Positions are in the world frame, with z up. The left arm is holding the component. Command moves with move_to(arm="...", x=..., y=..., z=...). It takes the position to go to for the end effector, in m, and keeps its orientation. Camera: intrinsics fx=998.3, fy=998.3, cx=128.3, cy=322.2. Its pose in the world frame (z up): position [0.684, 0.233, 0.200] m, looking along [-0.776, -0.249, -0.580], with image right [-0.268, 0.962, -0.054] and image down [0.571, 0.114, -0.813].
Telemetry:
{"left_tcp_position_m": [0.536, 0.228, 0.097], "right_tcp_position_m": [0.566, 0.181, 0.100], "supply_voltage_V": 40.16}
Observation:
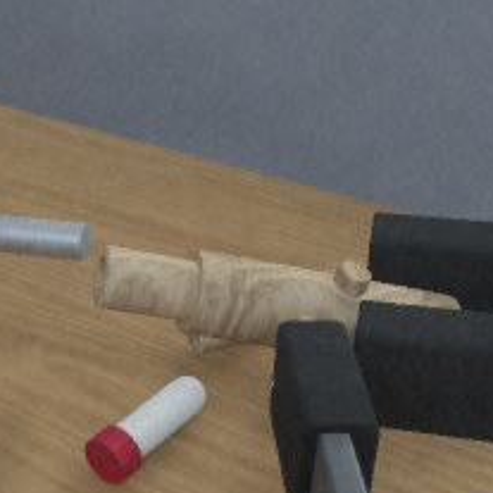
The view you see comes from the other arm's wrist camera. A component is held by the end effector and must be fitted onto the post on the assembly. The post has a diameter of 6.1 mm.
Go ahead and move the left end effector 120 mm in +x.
move_to(arm="left", x=0.656, y=0.228, z=0.097)
